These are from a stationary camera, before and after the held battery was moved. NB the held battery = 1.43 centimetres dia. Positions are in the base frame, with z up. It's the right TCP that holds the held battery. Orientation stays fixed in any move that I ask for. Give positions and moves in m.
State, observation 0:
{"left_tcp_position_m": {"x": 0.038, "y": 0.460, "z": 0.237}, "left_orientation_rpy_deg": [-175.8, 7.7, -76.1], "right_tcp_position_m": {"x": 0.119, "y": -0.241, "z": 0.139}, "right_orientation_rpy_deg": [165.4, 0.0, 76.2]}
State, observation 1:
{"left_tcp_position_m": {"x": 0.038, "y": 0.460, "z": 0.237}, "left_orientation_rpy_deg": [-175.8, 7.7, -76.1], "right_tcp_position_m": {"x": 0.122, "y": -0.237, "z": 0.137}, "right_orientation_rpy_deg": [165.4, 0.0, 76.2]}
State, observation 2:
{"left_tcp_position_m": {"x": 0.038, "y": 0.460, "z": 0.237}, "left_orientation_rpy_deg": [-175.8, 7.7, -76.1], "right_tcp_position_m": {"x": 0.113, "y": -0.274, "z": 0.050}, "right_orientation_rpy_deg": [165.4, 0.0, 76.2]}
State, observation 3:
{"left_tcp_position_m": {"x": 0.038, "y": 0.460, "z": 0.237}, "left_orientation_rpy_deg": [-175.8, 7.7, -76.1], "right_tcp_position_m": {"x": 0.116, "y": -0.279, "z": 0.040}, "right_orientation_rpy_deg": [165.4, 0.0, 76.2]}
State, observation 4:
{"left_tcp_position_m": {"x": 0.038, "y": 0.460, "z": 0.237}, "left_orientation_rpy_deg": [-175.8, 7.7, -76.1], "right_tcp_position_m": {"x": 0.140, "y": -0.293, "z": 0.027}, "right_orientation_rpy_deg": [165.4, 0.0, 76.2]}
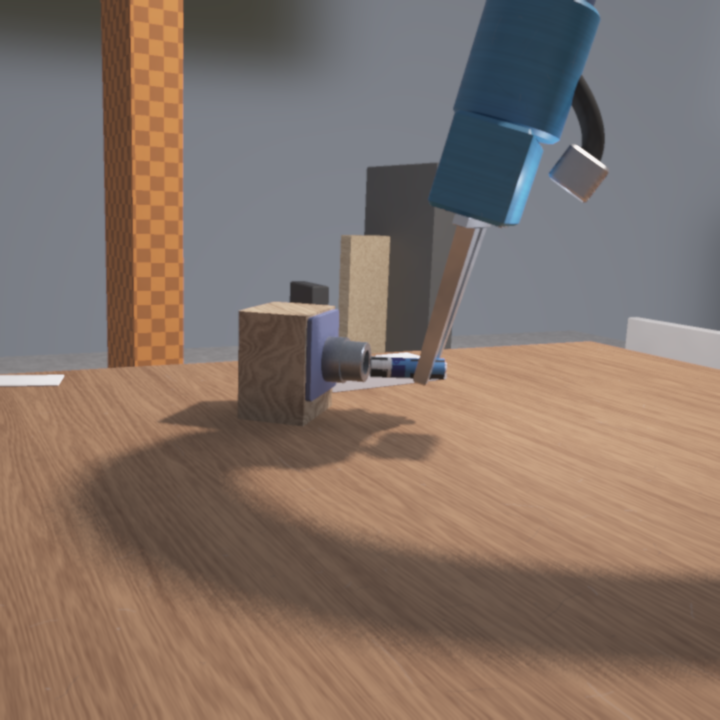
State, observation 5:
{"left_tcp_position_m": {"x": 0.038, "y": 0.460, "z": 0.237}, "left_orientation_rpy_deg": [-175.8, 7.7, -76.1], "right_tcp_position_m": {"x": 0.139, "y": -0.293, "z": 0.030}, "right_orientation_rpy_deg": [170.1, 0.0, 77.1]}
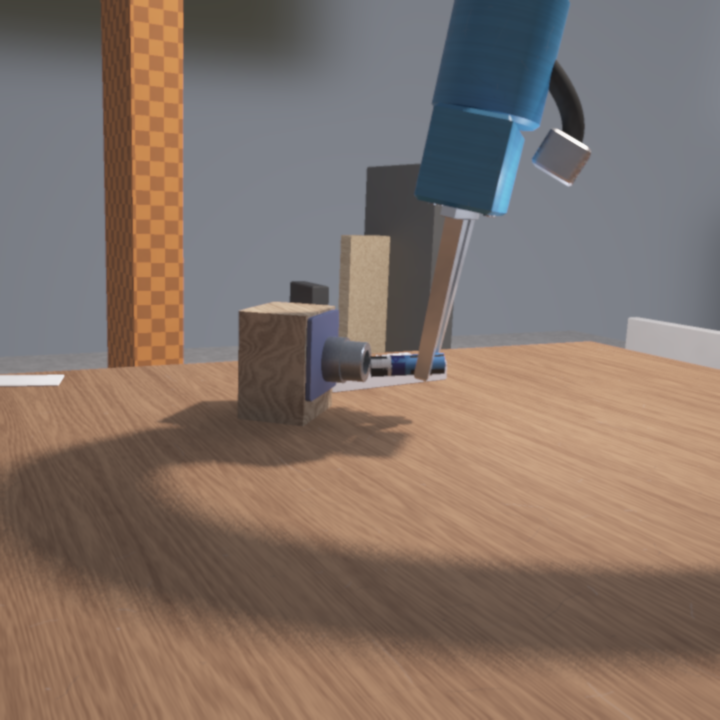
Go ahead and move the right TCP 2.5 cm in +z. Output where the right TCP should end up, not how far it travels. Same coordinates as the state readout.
{"x": 0.139, "y": -0.293, "z": 0.055}
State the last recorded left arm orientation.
[-175.8, 7.7, -76.1]
